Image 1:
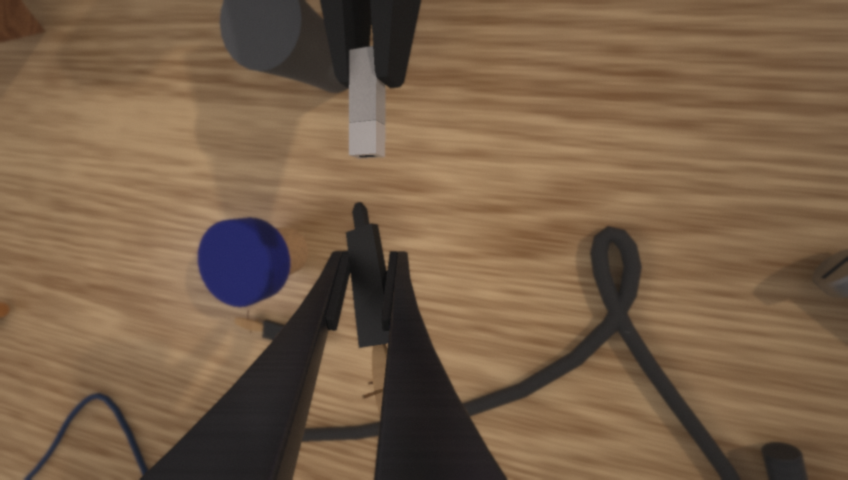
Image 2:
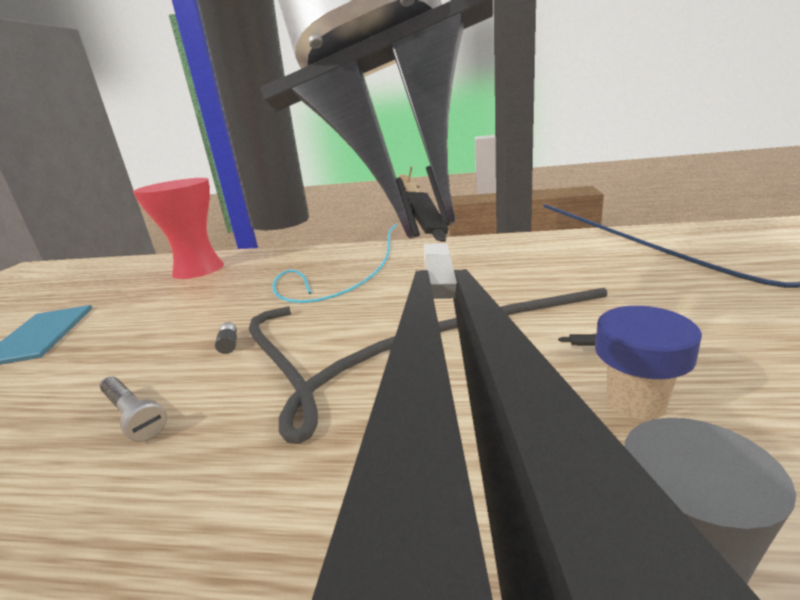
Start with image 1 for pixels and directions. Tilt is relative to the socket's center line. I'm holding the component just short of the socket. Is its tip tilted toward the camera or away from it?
Away from the camera.

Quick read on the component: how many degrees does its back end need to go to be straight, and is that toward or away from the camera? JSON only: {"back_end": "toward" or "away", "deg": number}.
{"back_end": "away", "deg": 14}

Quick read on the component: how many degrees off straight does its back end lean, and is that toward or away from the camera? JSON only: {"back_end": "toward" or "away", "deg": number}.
{"back_end": "toward", "deg": 14}

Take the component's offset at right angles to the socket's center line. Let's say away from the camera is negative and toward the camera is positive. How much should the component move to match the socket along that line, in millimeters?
+3 mm

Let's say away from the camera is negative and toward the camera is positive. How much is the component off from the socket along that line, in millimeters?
-3 mm

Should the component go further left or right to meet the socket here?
right

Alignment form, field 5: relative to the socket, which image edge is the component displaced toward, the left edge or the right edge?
Left edge

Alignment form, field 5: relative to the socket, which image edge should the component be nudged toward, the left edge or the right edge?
Right edge

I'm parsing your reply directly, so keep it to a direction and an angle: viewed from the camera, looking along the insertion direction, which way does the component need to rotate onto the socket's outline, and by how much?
clockwise 11°

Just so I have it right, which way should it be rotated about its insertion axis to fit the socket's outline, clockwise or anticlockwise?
Clockwise

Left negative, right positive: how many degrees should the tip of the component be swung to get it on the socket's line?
8°
